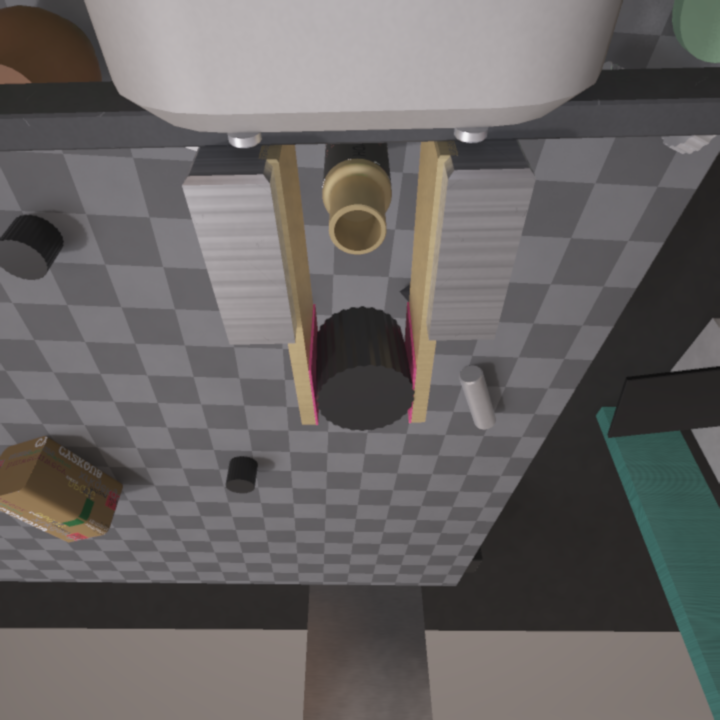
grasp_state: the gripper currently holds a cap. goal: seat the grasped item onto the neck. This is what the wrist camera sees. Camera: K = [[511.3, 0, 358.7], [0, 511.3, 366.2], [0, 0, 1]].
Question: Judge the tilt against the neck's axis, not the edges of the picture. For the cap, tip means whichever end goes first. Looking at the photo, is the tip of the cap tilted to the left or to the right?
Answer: To the left.
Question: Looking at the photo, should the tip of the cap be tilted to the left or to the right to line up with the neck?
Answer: To the right.
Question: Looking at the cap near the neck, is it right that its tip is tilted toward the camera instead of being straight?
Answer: No
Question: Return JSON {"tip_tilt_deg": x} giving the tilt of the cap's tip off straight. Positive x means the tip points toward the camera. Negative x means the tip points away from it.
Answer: {"tip_tilt_deg": -3.9}
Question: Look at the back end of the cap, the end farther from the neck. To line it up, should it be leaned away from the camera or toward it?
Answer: Away
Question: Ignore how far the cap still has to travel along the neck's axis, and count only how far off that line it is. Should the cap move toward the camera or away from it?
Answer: toward
